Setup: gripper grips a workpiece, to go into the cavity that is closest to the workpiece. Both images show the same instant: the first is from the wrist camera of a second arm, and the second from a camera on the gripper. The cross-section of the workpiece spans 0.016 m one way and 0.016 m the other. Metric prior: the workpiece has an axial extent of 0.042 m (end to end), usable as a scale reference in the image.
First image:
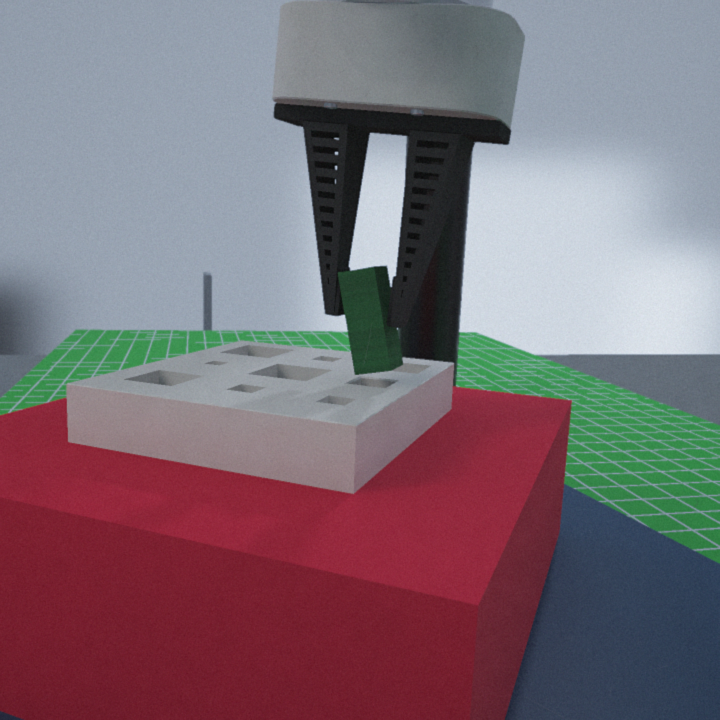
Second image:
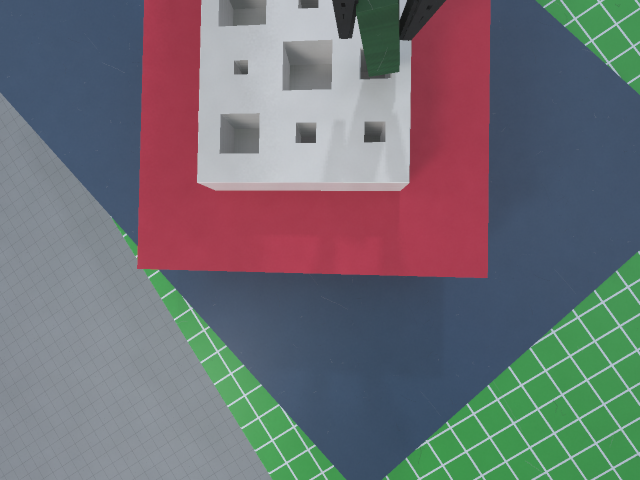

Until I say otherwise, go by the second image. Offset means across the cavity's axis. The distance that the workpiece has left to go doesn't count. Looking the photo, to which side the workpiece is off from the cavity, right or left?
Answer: Right
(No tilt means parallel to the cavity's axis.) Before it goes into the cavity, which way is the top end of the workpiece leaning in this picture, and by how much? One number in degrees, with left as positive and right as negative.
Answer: 12°
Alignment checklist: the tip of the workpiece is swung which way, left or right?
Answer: right
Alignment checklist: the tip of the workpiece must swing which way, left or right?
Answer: left
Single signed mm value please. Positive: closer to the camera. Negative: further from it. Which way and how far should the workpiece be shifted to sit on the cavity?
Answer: -1.6
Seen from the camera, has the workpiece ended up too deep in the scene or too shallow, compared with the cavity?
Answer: Too shallow
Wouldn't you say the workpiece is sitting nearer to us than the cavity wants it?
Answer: Yes
